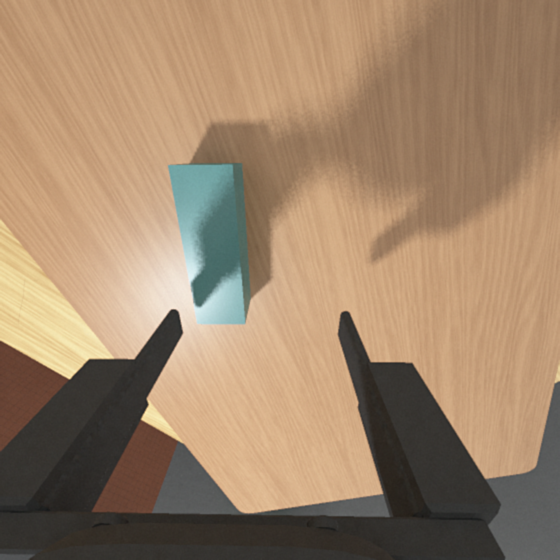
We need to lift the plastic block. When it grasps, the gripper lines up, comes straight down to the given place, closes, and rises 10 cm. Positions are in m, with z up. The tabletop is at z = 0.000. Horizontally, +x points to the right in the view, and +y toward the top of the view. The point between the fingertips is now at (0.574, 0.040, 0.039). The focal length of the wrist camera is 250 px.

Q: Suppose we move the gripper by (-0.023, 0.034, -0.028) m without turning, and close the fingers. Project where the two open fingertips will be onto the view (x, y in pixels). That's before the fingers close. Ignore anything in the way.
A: (146, 235) and (290, 236)

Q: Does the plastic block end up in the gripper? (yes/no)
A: yes
